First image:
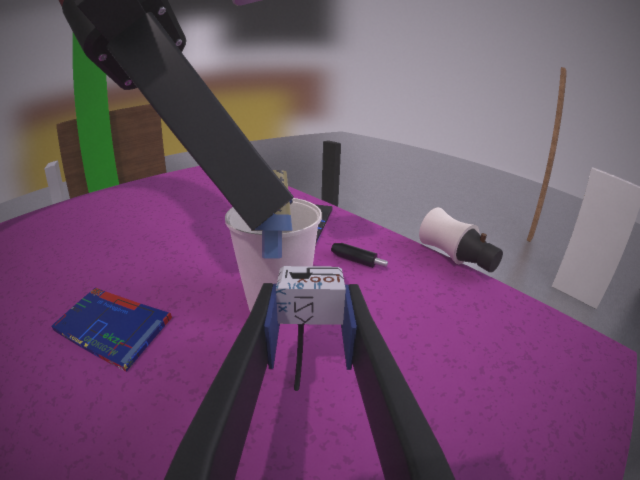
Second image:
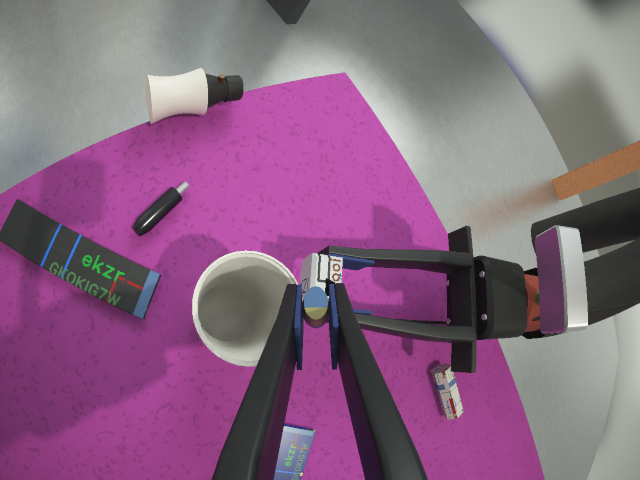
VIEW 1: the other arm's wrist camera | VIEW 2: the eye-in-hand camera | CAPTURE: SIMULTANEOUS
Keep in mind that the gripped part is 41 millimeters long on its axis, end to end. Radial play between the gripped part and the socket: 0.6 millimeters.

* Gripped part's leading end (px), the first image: [271, 258]
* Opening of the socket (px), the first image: [300, 275]
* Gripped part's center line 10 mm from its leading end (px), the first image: [271, 237]
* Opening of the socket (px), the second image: [330, 287]
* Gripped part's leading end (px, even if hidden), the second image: [316, 310]
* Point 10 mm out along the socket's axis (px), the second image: [337, 285]
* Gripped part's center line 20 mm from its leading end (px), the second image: [315, 307]
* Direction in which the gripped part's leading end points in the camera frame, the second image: [-0.01, 0.30, 0.95]
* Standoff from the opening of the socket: 4 mm
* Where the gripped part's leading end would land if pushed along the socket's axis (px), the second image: [313, 311]
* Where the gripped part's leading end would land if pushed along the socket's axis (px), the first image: [272, 265]
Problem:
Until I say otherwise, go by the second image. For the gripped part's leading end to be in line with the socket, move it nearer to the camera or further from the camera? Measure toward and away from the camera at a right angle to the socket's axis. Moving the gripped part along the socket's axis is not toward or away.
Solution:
Further
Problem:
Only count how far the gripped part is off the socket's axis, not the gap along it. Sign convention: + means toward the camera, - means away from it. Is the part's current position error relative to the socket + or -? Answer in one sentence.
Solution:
The error is +.
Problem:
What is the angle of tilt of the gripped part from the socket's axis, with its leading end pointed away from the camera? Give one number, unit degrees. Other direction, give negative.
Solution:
+20
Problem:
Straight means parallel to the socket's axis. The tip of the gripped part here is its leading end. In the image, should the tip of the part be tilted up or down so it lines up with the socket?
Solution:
up
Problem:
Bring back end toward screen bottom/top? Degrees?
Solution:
Toward screen bottom, 6°
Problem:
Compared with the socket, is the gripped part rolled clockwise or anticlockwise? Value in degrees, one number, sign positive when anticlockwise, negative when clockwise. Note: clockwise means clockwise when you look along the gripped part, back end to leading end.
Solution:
+4
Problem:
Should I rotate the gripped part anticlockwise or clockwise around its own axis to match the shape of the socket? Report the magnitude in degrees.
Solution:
4° clockwise
